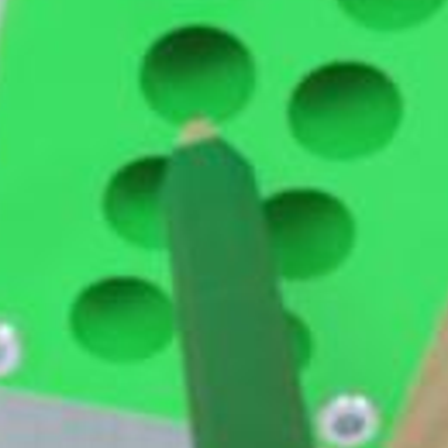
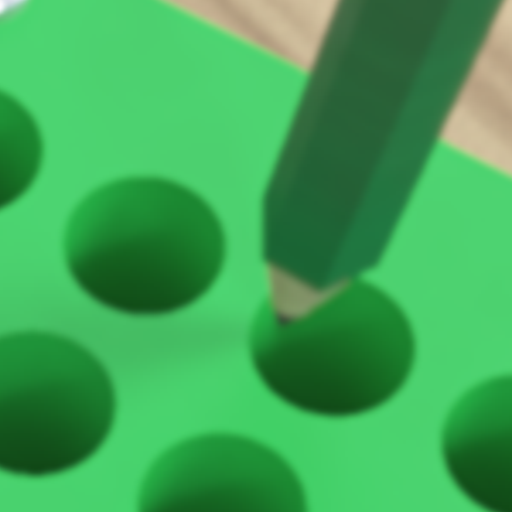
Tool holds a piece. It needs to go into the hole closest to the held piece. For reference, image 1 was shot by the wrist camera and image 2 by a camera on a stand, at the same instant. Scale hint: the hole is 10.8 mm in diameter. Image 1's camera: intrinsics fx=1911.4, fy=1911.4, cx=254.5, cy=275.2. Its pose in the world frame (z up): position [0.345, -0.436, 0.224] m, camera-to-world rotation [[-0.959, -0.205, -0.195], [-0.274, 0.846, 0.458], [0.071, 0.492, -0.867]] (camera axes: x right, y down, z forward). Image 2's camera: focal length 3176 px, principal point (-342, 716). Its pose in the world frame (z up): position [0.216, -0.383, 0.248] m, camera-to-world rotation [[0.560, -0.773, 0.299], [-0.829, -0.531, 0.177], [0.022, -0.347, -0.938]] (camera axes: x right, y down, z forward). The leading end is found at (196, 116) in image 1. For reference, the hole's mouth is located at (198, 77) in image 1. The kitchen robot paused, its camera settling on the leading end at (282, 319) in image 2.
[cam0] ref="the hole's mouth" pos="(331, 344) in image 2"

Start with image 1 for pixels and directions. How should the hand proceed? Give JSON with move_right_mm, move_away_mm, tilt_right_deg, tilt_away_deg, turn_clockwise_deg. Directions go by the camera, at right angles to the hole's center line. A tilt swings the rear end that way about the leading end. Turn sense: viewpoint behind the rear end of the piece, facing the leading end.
{"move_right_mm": 0.3, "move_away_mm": -3.4, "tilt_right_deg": -3, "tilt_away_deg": 4, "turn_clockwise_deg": 0}
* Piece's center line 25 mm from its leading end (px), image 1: (219, 251)
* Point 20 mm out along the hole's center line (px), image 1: (203, 194)
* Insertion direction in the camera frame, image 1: [-0.05, -0.57, 0.82]
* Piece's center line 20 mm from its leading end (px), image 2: (347, 168)
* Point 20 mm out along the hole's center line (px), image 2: (380, 174)
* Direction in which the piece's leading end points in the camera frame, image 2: [0.00, 0.32, 0.95]
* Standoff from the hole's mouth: 1.1 mm
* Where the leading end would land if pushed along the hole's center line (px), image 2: (280, 328)
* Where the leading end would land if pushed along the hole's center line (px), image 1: (196, 110)
